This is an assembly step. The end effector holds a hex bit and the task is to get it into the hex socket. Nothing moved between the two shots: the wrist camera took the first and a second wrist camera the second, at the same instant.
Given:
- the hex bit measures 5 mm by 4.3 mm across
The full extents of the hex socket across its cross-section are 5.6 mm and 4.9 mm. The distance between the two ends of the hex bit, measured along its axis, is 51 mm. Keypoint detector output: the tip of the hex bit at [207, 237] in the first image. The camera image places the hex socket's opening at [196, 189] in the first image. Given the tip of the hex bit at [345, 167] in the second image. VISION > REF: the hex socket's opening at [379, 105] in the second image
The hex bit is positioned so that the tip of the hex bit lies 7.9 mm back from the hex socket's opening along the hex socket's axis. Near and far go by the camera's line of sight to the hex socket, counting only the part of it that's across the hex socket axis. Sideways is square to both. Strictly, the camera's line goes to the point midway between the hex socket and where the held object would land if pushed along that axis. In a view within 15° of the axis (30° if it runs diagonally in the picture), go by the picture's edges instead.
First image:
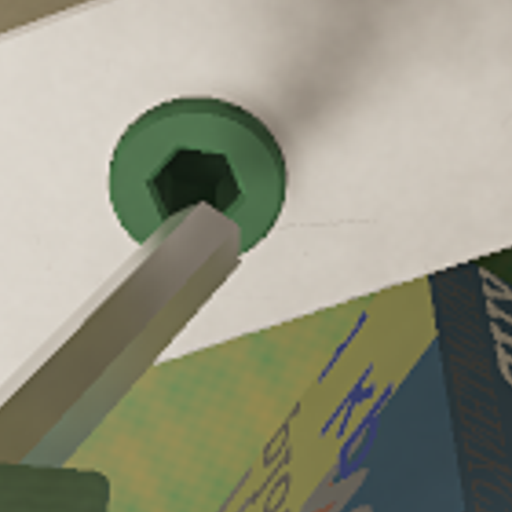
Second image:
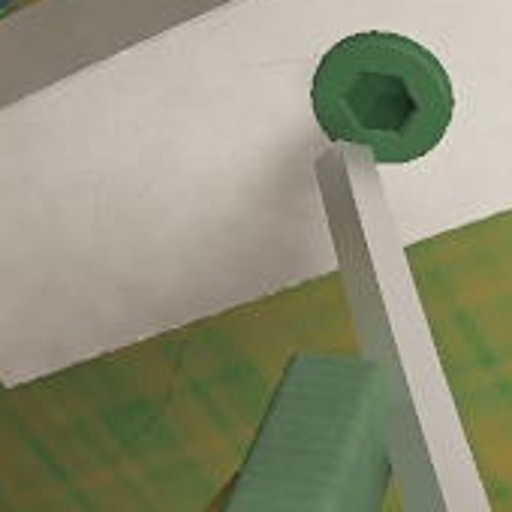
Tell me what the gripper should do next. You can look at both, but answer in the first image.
Tilt the hex bit's tail end 21° right, pivoting on its tip. Turn it 18° counterclockwise, as seen from its tail end. Shift the hex bit 1 mm left and 1 mm to the far side. Then slide it straight in.

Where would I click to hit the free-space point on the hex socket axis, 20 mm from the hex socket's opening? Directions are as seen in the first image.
[183, 351]

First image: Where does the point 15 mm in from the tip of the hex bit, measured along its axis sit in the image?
[93, 359]

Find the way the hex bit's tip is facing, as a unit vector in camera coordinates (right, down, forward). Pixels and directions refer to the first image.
[0.38, -0.41, 0.83]

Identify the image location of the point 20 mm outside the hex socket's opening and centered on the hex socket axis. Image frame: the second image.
[314, 257]

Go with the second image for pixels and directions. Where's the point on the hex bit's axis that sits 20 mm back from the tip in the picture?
[390, 326]

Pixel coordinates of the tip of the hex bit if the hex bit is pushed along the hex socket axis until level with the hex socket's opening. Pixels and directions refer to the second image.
[369, 112]

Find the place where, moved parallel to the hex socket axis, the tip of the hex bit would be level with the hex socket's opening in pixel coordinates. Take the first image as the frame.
[211, 180]
